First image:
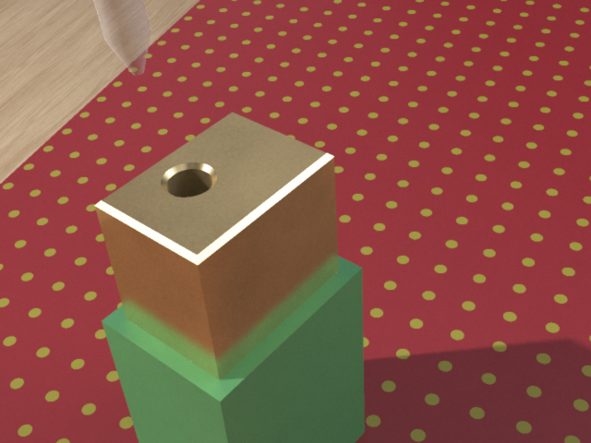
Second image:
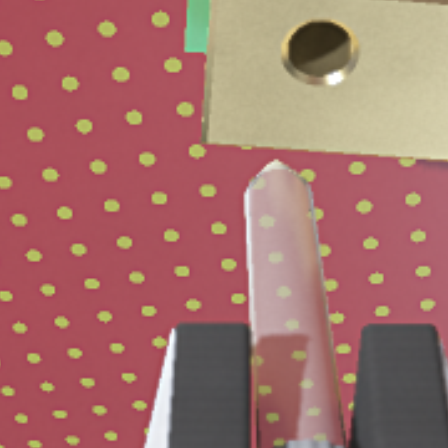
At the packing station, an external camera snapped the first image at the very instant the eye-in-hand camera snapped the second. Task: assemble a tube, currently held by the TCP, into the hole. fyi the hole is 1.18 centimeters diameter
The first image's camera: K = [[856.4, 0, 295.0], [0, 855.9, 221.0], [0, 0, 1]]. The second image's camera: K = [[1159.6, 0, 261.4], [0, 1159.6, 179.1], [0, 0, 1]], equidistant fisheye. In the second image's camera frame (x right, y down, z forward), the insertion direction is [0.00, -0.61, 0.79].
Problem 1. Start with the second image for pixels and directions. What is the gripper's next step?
Tilt the tube's rear end 2° left and 7° to the far side, pivoting on its tip. Move the tube 8.3 mm right and 1.3 mm to the far side. Then slide it straight in.
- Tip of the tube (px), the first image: (138, 72)
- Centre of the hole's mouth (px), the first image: (188, 179)
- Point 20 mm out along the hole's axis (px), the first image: (176, 112)
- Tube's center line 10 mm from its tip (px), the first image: (126, 29)
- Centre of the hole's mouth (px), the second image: (320, 52)
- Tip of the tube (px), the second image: (275, 167)
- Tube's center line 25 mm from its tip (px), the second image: (284, 260)
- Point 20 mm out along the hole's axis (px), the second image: (325, 116)
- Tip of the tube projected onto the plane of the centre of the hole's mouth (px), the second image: (273, 48)
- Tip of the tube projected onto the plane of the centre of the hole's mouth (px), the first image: (164, 196)
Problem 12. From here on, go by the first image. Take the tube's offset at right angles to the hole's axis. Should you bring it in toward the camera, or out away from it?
Out away from it
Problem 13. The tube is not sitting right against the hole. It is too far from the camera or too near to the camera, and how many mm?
Too near to the camera, by 5.1 mm.
